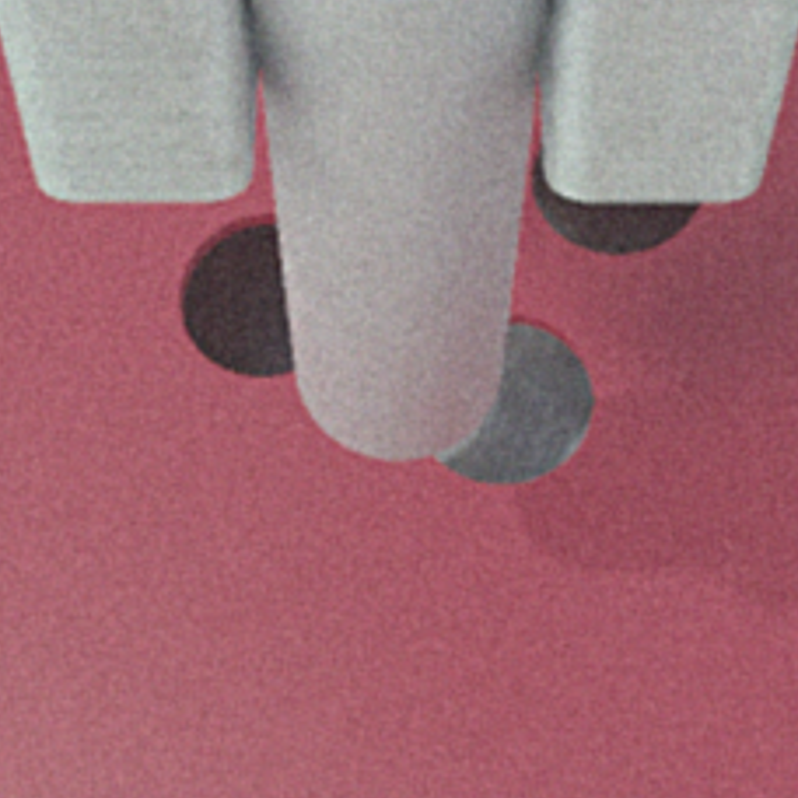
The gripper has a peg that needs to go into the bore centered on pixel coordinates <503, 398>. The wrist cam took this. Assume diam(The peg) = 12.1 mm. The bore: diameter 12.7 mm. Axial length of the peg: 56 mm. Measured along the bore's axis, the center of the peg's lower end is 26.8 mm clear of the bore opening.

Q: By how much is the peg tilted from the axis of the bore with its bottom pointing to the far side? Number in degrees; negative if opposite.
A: +2.4
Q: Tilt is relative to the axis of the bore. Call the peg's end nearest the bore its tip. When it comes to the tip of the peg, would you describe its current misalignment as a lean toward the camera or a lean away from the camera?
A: Away
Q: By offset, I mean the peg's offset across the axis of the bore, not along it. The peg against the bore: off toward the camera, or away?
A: toward the camera
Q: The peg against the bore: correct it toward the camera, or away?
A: away
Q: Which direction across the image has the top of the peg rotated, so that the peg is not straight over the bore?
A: Right
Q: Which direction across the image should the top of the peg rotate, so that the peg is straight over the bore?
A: Left
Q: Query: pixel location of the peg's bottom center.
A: (398, 361)
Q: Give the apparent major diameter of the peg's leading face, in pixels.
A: 206
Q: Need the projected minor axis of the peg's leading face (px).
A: 193
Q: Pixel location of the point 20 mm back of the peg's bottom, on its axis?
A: (398, 229)
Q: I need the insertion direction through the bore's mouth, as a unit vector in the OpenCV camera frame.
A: [0.10, 0.33, 0.94]
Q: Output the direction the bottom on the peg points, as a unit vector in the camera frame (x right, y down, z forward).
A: [0.00, 0.31, 0.95]
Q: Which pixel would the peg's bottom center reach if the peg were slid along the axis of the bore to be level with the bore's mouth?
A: (437, 500)
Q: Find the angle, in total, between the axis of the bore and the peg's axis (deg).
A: 5.9
